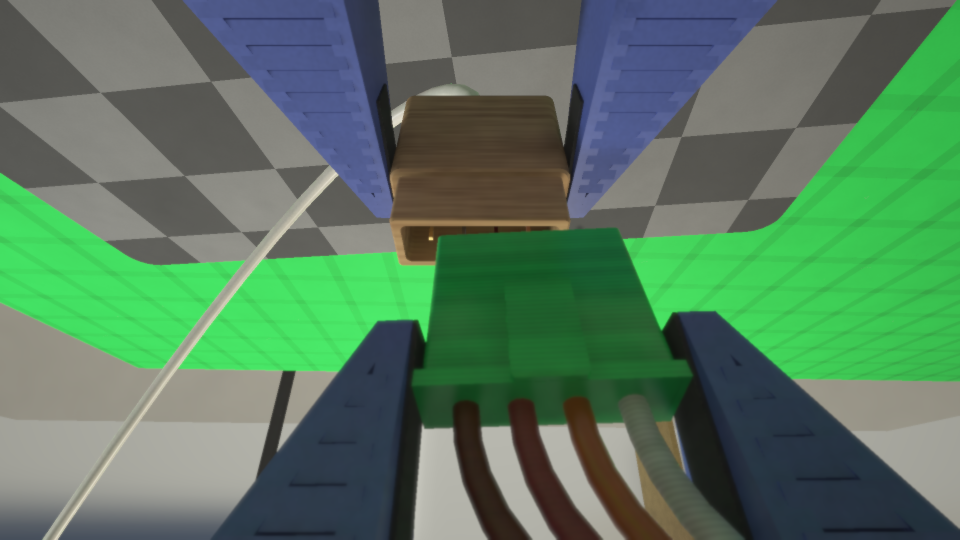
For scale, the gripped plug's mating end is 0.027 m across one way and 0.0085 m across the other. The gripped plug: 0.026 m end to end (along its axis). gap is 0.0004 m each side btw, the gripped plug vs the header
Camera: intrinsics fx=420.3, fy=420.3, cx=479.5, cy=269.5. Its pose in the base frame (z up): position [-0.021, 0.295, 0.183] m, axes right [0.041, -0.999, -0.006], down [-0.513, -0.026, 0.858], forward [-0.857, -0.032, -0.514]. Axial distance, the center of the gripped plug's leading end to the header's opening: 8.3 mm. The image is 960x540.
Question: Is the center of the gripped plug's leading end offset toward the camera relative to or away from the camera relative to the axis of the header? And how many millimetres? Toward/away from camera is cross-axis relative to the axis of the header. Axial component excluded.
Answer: Toward, 6 mm

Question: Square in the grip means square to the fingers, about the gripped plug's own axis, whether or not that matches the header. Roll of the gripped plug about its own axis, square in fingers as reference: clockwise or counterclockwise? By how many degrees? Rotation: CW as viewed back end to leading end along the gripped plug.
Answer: 0 deg

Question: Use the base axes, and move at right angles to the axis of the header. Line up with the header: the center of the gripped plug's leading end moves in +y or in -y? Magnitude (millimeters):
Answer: +y, 7 mm

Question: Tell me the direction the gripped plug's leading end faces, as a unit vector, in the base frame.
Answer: [-0.30, 0.00, -0.95]

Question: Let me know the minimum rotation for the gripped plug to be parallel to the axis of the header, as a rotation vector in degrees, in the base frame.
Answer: [0, -8, 0]

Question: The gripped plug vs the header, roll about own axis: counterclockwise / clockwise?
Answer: Counterclockwise

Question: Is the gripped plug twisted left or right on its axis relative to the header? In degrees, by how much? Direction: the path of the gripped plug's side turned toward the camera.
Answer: Left, 3 deg

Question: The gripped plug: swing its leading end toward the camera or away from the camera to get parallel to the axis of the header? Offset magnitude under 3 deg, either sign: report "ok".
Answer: Toward

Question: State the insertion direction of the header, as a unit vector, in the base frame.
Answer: [-0.16, 0.00, -0.99]
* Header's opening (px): (479, 244)
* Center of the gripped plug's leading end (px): (527, 252)
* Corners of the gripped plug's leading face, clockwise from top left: (437, 234), (619, 225), (610, 268), (444, 276)
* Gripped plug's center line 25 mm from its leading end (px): (547, 395)
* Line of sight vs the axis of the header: 47 deg
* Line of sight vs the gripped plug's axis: 40 deg
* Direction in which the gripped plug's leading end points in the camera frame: [0.00, -0.67, 0.75]
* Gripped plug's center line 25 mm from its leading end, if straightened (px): (542, 410)
